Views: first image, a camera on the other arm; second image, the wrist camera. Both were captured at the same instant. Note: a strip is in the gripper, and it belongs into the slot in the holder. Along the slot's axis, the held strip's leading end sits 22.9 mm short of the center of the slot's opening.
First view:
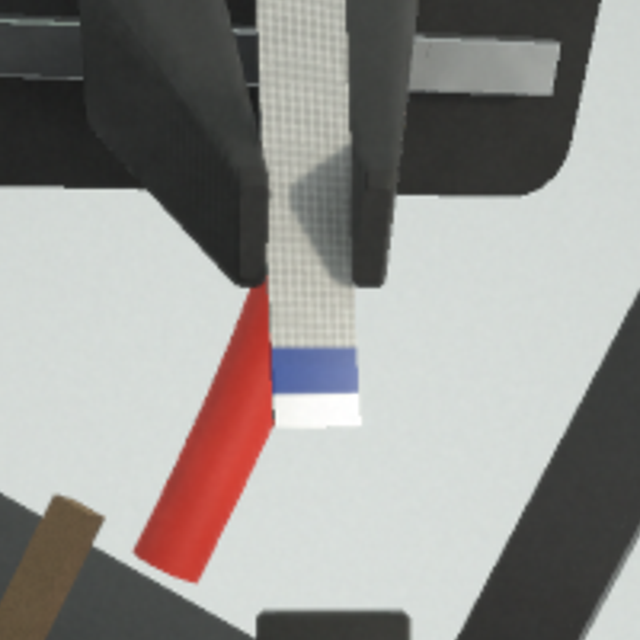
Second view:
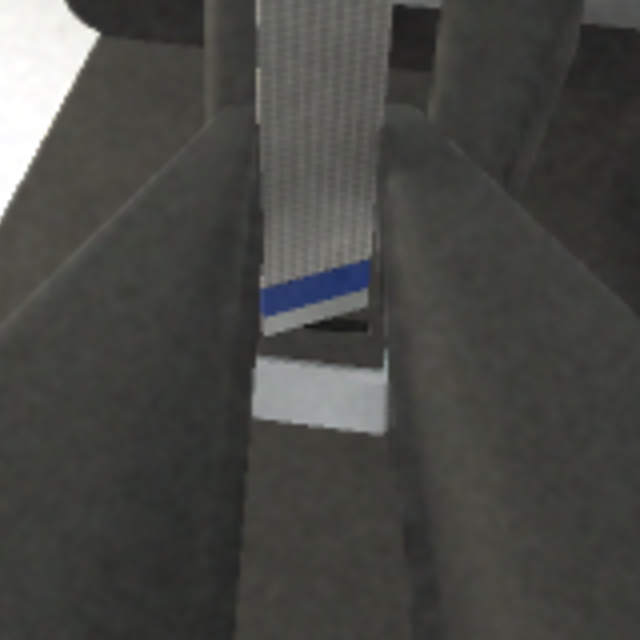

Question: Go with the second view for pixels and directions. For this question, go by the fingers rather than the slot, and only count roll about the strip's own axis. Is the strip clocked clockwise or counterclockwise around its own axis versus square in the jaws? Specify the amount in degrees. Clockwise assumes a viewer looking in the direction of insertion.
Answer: counterclockwise, 18 degrees
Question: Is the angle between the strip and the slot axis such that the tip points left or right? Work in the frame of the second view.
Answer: left
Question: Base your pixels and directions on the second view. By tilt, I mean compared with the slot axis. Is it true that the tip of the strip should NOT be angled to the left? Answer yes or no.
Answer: yes
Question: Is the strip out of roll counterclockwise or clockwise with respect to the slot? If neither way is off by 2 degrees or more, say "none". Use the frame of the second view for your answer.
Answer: counterclockwise
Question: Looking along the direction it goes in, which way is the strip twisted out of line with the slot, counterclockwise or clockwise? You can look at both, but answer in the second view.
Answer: It's twisted 26° counterclockwise out of line.
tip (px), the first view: (317,426)
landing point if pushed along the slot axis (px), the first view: (317,605)
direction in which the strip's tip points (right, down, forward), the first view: [0.04, 0.99, 0.11]
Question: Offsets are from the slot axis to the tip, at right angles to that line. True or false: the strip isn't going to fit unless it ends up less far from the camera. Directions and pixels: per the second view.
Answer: False
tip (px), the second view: (315,319)
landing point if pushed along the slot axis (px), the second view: (320,400)
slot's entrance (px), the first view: (332,612)
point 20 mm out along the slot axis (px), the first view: (332,443)
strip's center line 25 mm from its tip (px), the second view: (319,190)
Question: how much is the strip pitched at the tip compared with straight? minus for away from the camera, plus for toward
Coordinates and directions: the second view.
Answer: +4°
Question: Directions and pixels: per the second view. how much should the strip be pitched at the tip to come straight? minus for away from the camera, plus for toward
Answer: -4°
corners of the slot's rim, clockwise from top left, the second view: (268,308), (368,320), (366,334), (266,322)
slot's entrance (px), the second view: (317,321)
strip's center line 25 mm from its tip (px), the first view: (309,225)
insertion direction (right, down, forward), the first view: [0.00, 1.00, 0.04]
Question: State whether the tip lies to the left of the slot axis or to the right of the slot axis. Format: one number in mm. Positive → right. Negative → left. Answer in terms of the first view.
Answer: -1.9
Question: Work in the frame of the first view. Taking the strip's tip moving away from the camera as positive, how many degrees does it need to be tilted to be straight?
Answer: -4°
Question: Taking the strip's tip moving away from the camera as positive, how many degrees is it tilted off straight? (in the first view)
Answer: 4°
